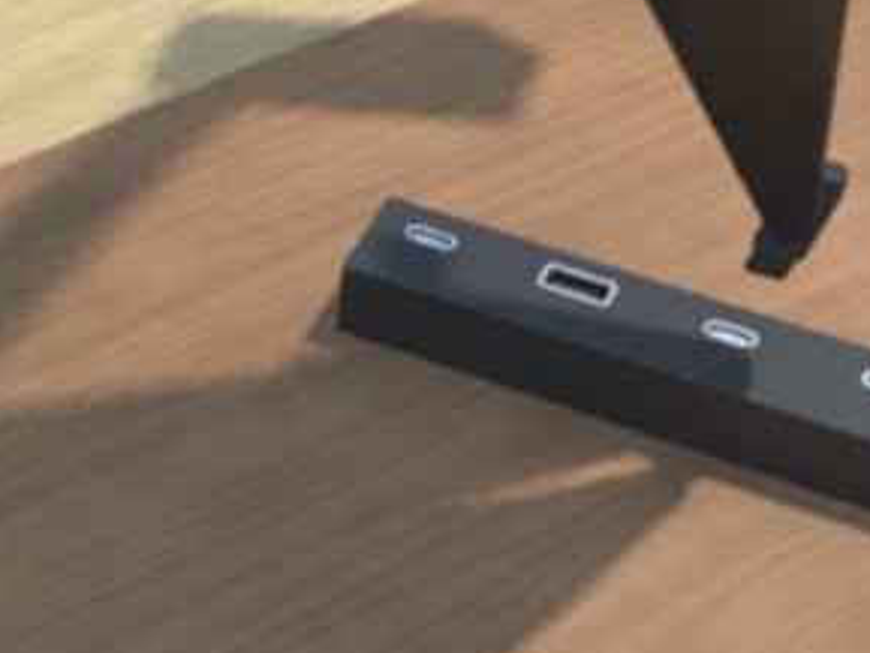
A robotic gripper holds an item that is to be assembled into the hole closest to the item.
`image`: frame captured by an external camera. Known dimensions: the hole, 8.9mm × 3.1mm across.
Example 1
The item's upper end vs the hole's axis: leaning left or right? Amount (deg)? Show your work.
Tip at (764, 272)
20 mm back along its center line: (805, 203)
If it were straight, that would be at (783, 190)
The difference has a component of 24.1 px right
At about 5.73 px/mm, that's 24.1 / 5.73 = 4.2 mm
Its upper end leans asin(4.2 / 20) = 12° that way, so its tip points left
Final answer: right, 12°
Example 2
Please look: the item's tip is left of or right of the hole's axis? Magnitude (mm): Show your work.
Tip at (764, 272), hole at (730, 333)
Gap along the axis ≈ 17.2 mm
Pushed straight in, it lands at (748, 339)
Its miss has a component of 18.5 px right
Scale that way ≈ 5.39 px/mm
Offset = 18.5 / 5.39 = 3.4 mm
Final answer: right, 3.4 mm
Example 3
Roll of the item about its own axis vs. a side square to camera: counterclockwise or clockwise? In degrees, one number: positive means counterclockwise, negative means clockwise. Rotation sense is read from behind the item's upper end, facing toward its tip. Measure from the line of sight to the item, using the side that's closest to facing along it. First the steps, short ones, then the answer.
Across its tip, its midline runs from (742, 267) to (785, 277)
Square to the camera, that would run from (744, 261) to (783, 283)
So it's rolled about 21° counterclockwise
Final answer: 21
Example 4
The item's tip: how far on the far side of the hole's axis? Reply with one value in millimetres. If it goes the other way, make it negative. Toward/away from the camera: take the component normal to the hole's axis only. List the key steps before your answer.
Tip at (764, 272), hole at (730, 333)
Gap along the axis ≈ 17.2 mm
Pushed straight in, it lands at (748, 339)
Its miss has a component of 1.7 px toward the camera
Scale that way ≈ 3.53 px/mm
Offset = 1.7 / 3.53 = 0.5 mm
Final answer: -0.5
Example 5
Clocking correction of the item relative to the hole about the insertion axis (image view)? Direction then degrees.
CW 18 deg
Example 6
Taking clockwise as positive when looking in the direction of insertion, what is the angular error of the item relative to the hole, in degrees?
-18°
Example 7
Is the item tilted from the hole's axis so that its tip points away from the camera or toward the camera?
away
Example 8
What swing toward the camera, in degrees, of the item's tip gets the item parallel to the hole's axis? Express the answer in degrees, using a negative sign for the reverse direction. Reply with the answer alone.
5
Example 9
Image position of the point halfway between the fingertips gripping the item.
(793, 211)
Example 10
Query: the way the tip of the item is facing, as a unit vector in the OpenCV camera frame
[-0.16, 0.57, 0.80]
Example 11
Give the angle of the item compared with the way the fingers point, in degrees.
28°
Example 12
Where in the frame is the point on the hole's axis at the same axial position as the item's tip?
(746, 267)
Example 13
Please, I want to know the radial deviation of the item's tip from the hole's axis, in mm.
3.5 mm
